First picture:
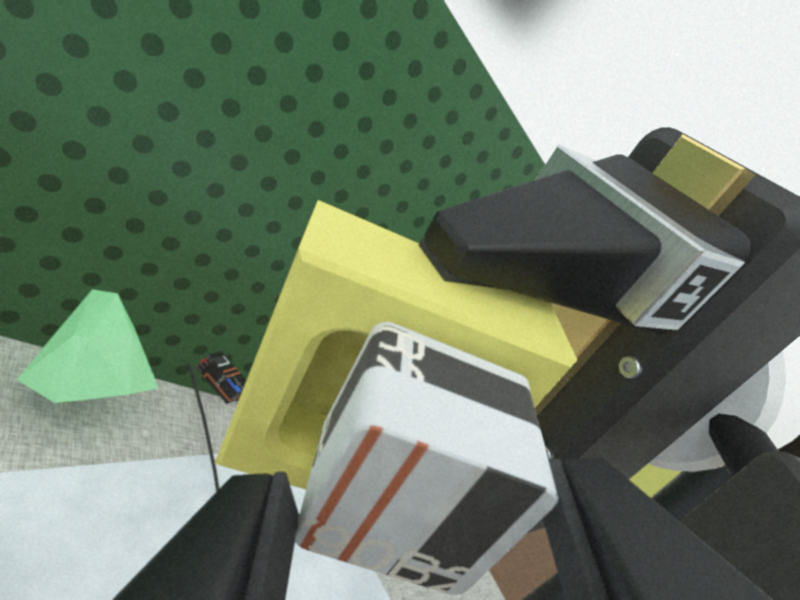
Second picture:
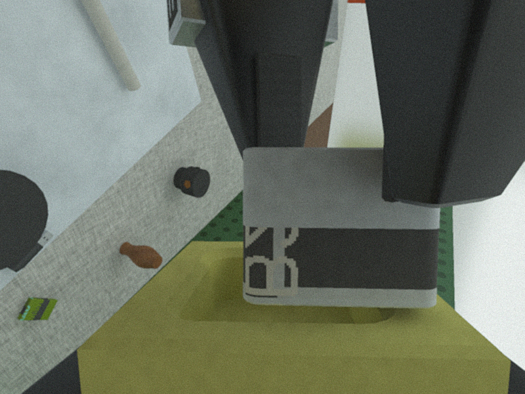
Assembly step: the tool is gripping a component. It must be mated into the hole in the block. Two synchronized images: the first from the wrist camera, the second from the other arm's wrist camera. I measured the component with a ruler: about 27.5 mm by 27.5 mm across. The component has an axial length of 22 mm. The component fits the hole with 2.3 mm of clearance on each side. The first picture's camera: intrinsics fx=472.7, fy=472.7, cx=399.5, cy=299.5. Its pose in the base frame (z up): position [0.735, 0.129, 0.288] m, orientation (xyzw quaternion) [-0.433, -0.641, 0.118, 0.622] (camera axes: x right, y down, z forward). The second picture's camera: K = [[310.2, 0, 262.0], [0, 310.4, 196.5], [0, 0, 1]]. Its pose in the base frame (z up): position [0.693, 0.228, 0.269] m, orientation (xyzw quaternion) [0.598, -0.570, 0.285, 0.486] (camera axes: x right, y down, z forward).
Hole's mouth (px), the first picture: [380, 424]
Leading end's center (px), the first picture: [421, 406]
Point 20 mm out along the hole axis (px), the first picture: [374, 530]
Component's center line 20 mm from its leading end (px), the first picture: [417, 510]
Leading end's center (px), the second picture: [325, 275]
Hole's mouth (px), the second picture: [279, 274]
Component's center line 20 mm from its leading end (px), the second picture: [327, 165]
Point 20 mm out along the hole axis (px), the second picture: [278, 171]
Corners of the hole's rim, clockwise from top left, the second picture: [215, 249], [345, 250], [391, 317], [170, 313]
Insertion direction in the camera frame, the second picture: [0.02, 0.99, 0.13]
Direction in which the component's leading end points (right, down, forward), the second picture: [0.00, 1.00, 0.06]
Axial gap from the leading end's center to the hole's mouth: 1.2 mm
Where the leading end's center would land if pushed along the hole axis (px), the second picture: [325, 282]
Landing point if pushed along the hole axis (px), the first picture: [420, 401]
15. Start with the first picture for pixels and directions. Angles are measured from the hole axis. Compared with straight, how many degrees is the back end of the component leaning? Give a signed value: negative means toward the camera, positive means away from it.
-2°
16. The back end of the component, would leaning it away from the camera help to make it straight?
Yes
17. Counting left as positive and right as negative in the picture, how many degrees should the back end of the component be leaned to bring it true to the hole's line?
-3°
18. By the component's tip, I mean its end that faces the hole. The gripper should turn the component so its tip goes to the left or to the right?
So the tip goes to the left.
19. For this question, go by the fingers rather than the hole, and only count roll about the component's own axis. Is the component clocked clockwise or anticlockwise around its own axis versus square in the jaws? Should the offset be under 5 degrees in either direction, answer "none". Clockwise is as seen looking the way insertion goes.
Clockwise
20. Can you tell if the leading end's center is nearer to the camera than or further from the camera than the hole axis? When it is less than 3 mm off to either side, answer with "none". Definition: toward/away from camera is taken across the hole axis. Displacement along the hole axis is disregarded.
Nearer
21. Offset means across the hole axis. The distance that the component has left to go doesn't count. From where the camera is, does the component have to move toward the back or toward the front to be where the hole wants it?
back
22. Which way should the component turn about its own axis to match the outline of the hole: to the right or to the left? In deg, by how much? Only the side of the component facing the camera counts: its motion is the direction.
Right, 1 degree
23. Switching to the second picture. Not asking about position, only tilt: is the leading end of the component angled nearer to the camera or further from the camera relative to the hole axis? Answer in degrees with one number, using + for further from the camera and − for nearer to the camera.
-4
